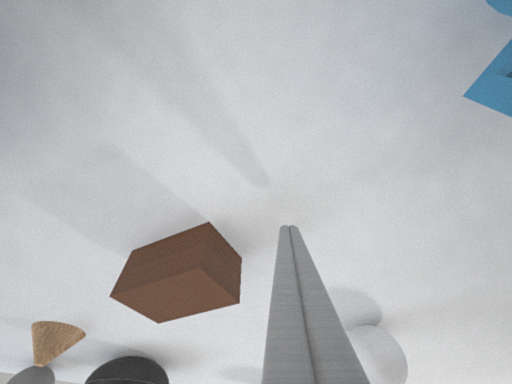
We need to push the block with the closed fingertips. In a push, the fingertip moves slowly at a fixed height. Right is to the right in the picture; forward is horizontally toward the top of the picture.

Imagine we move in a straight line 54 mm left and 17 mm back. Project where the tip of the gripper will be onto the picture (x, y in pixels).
(201, 245)

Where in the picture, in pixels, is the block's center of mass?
(182, 275)

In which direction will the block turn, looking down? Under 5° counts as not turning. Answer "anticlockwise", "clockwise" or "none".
anticlockwise
